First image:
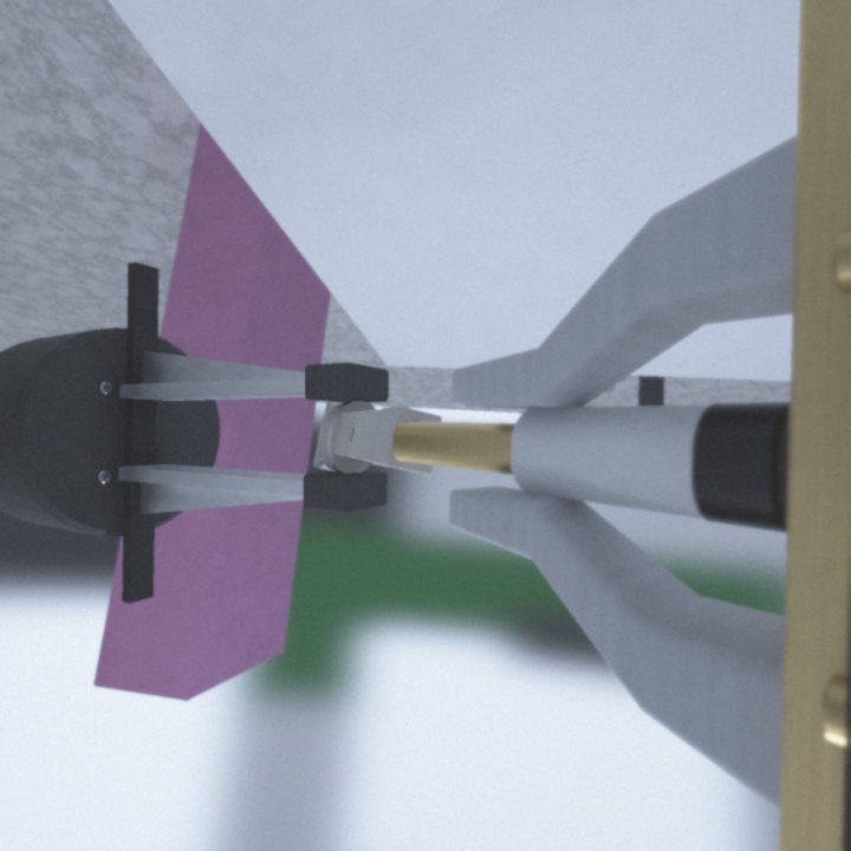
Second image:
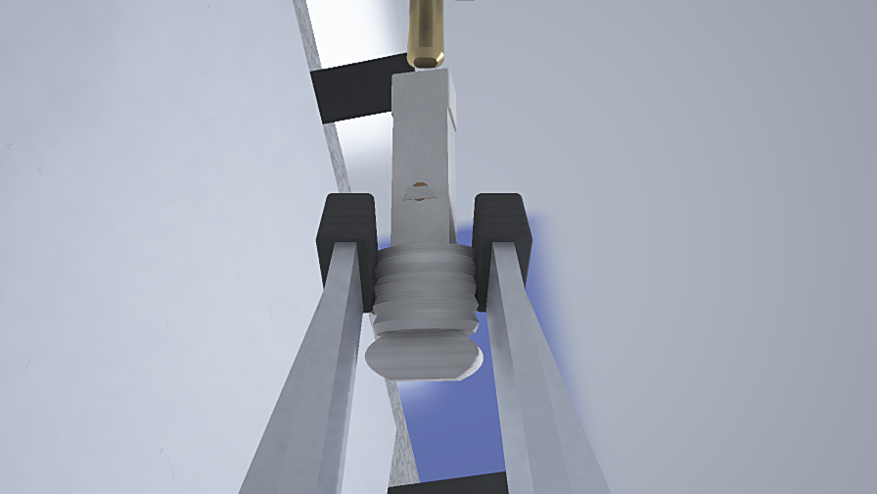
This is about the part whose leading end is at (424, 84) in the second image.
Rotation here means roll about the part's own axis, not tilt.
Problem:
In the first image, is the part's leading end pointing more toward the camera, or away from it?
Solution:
toward

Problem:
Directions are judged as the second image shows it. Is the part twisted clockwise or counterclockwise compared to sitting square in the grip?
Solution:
counterclockwise

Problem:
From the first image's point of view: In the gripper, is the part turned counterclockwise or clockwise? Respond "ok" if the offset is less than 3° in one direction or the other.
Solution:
clockwise
